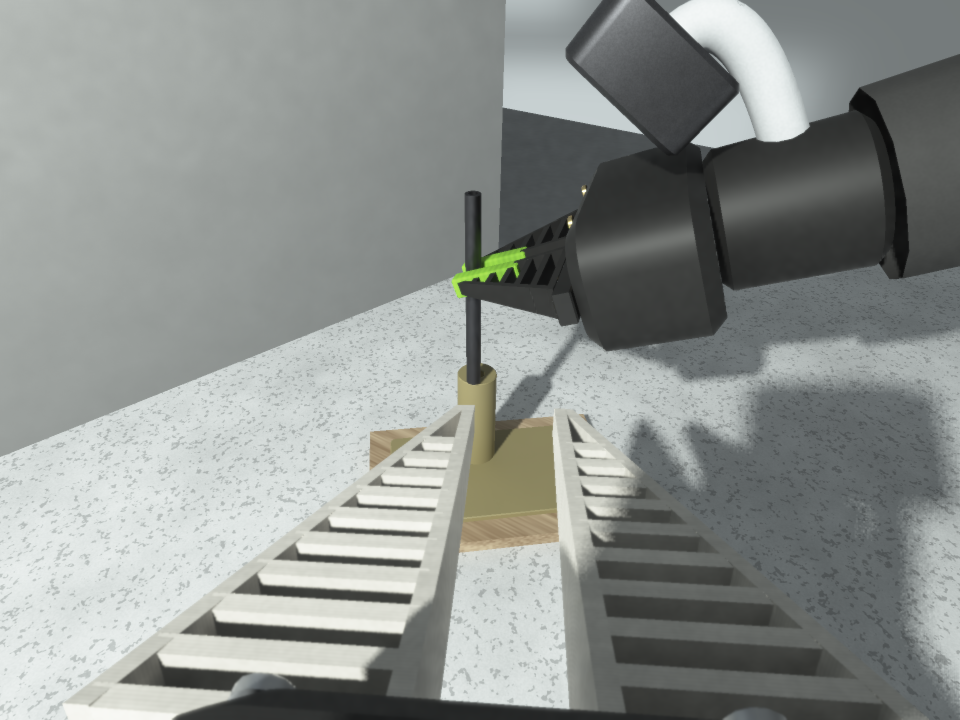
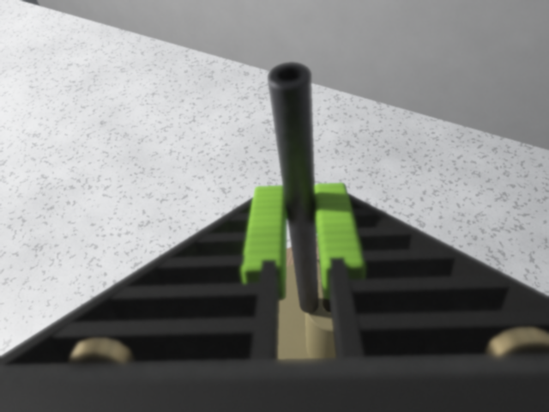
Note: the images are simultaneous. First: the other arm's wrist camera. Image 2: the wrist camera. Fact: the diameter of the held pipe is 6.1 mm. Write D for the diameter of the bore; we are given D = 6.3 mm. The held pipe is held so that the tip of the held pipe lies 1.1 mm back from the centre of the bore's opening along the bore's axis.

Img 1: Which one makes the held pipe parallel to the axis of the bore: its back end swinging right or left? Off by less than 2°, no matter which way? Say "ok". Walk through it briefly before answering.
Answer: Tip at x=473, y=380
50 mm back along its center line: x=473, y=275
If it were straight, that would be at x=474, y=273
The difference has a component of 0.9 px left
At about 2.63 px/mm, that's 0.9 / 2.63 = 0.3 mm
Its back end leans asin(0.3 / 50) = 0° that way
Answer: ok
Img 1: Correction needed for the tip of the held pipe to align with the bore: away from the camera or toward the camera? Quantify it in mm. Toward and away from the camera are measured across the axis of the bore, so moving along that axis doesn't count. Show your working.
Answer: Img 1: tip at x=473, y=380, bore at x=477, y=373
Img 2: tip at x=309, y=303, bore at x=332, y=303
Let g be the gap along the axis, d the offset away from img 1's camera, and s the offset to the right in img 1
s ≈ -1.5 mm
In img 1 it looks -3.2 mm out along the axis: 0.82 g + 0.57 d = -3.2
In img 2 it looks -7.1 mm across the axis (right is positive): 0.89 d + 0.45 s = -7.1
Solving: g = 1.1 mm, d = -7.2 mm
Answer: away, 7.2 mm
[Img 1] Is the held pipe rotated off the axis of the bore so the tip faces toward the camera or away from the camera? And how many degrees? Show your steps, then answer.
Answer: Tip at x=473, y=380
50 mm back along its center line: x=473, y=275
If it were straight, that would be at x=474, y=273
The difference has a component of 1.5 px toward the camera
At about 1.12 px/mm, that's 1.5 / 1.12 = 1.3 mm
Its back end leans asin(1.3 / 50) = 1° that way, so its tip points away from the camera
Answer: away, 1°
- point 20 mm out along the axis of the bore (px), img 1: x=477, y=334
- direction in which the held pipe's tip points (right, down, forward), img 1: [0.00, 0.83, 0.56]
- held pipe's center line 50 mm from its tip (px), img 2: x=300, y=209
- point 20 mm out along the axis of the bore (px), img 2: x=335, y=274
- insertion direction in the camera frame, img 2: [0.06, 0.60, 0.80]
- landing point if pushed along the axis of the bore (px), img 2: x=309, y=305
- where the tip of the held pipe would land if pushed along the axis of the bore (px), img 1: x=473, y=382
